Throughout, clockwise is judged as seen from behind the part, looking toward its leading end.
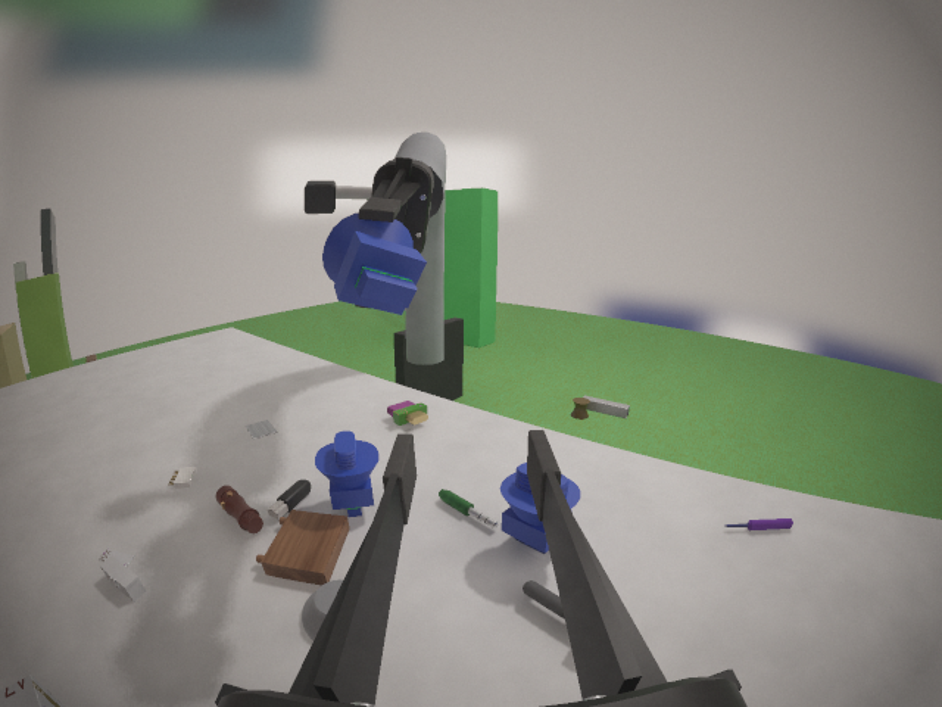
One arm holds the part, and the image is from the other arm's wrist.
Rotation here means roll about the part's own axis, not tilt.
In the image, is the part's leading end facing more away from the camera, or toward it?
toward
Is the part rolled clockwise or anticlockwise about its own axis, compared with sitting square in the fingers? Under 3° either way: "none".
anticlockwise
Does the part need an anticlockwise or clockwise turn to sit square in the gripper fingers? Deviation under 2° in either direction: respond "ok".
clockwise
